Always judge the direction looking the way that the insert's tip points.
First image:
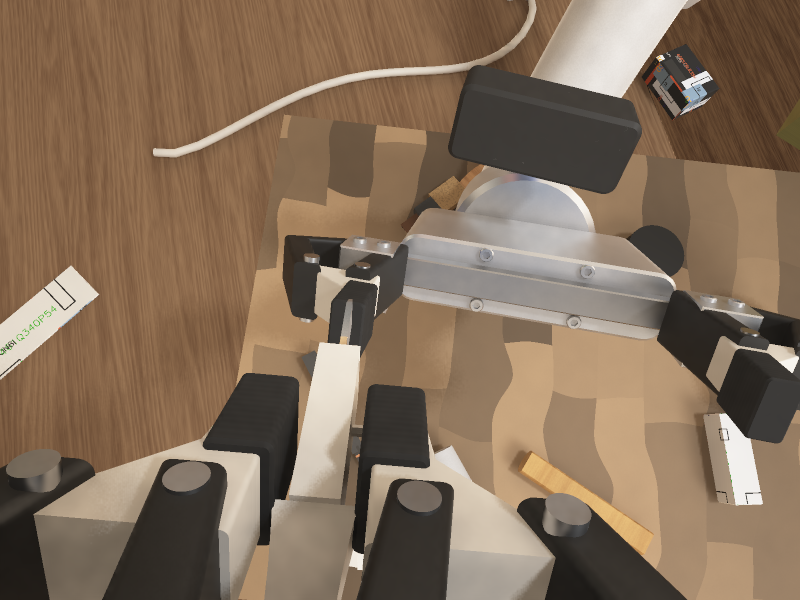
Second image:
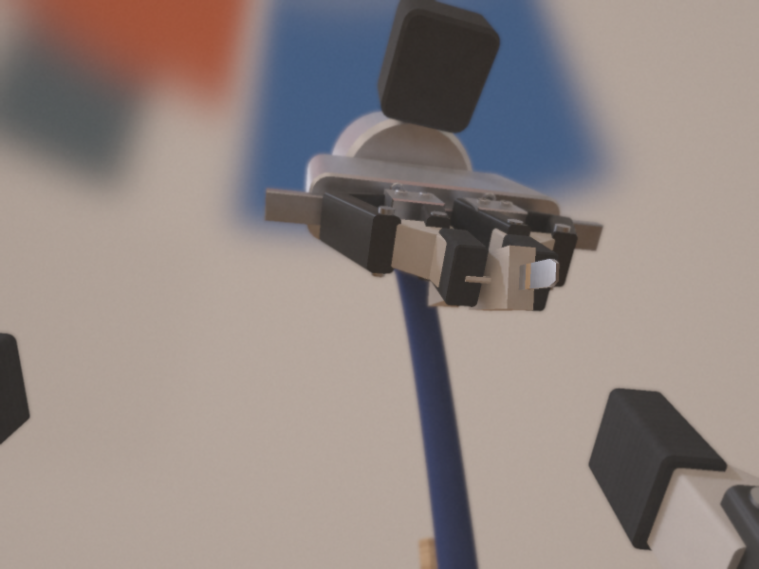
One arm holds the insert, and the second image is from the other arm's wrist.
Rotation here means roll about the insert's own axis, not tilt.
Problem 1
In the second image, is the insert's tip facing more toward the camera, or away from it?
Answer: Toward
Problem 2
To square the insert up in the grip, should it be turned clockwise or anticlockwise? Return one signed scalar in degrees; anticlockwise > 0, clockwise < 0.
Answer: 0
